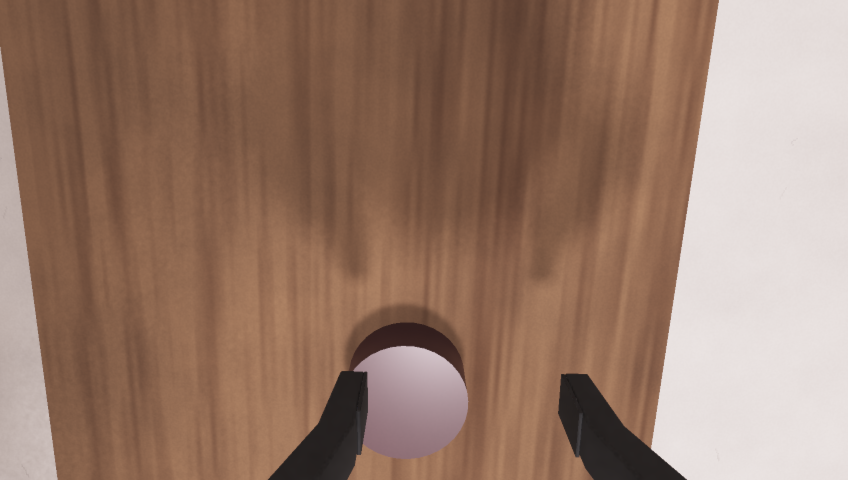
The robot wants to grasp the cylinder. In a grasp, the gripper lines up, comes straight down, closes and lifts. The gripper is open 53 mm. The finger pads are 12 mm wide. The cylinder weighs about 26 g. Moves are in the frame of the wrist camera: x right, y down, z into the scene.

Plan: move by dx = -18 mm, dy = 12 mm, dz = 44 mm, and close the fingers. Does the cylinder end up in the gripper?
Yes
